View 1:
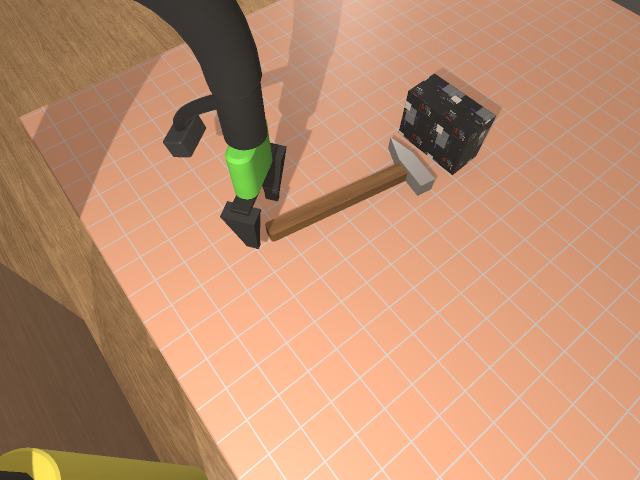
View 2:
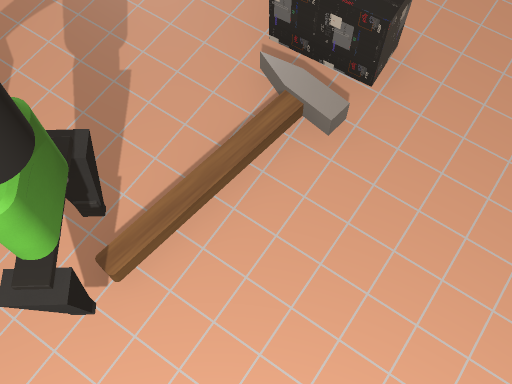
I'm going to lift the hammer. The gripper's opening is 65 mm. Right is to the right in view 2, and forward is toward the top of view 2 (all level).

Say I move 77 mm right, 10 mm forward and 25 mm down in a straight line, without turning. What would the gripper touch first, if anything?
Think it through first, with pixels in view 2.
Path of the gripper's tip: [89, 258] to [199, 255]
Height above the table: 36 mm to 11 mm
After 59 mm, a finger hits the hammer at [183, 212].
Answer: The hammer
